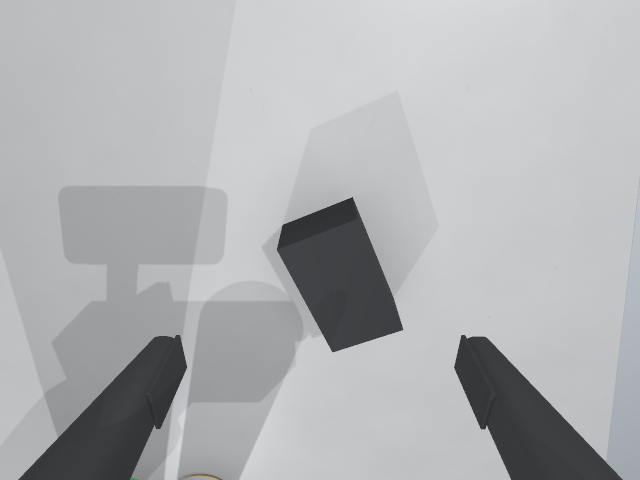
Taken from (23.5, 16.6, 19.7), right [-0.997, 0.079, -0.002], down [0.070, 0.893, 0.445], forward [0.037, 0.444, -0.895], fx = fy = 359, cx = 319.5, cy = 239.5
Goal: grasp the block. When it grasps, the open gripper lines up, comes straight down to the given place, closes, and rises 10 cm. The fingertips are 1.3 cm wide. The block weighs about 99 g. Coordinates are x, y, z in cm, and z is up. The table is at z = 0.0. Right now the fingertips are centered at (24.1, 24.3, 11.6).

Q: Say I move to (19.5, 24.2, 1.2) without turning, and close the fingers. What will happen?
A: A finger hits the block on the way in.
